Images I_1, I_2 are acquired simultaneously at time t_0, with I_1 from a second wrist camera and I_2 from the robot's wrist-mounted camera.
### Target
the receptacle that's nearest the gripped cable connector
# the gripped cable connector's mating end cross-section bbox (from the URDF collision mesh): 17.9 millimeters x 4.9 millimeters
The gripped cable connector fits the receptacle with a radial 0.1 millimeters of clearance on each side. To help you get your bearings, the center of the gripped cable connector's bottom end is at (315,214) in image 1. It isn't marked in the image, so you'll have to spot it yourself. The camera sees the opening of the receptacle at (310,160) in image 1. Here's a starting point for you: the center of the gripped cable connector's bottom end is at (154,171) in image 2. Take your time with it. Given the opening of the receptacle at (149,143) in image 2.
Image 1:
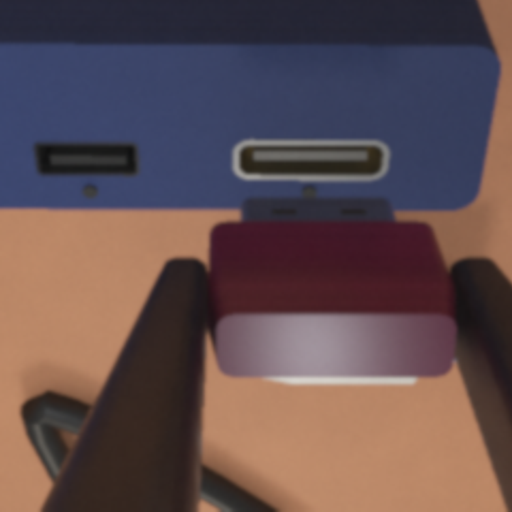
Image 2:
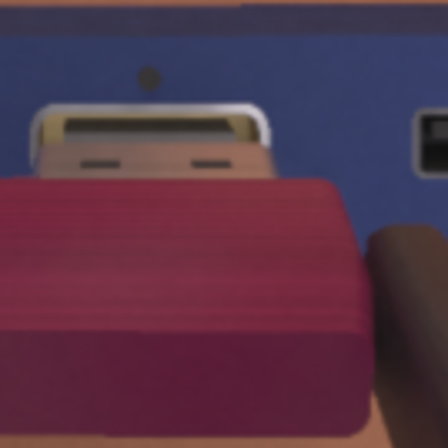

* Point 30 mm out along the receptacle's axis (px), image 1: (327,360)
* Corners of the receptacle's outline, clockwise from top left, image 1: (238,144), (384,144), (381,175), (238,175)
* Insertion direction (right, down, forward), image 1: [0.01, -0.54, 0.84]
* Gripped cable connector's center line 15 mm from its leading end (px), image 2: (162,286)
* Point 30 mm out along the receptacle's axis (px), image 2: (170,249)
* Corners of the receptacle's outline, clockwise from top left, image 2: (39,112), (259,112), (260,175), (39,175)
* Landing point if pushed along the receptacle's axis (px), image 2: (148,144)
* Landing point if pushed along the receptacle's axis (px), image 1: (311,159)

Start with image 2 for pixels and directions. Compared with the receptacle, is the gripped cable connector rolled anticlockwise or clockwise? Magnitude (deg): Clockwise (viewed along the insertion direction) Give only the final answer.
0°

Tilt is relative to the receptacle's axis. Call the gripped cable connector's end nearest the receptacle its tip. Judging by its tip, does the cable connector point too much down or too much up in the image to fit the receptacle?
up

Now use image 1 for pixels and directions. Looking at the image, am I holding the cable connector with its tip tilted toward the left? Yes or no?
Yes

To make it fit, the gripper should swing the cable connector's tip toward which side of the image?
Right
